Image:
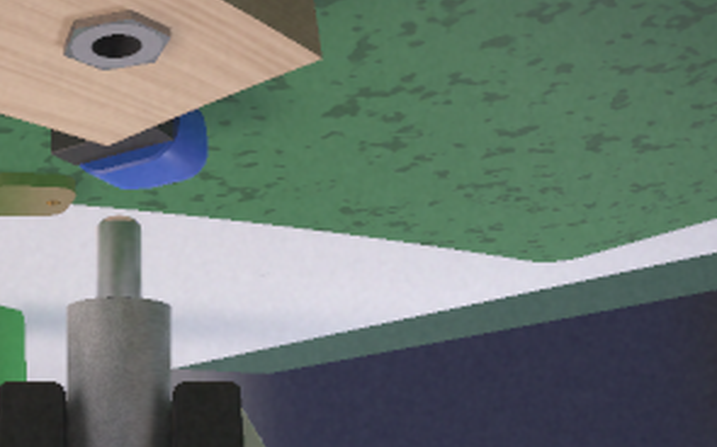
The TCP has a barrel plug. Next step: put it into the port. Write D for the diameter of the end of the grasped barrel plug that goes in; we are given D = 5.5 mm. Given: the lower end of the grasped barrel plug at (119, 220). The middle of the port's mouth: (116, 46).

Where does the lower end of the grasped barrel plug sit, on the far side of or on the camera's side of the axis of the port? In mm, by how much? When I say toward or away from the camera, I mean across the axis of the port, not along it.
far side, 12 mm

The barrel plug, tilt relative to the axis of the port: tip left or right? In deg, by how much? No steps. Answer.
right, 3°

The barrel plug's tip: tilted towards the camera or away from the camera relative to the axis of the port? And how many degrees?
0°
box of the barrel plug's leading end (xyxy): [103, 215, 134, 224]
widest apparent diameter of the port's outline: 51 px
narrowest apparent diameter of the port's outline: 24 px
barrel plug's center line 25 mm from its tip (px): (119, 424)
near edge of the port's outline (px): (116, 33)
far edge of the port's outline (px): (117, 58)
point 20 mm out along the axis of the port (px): (125, 207)
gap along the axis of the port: 18 mm
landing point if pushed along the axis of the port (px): (112, 90)
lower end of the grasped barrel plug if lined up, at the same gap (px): (124, 187)
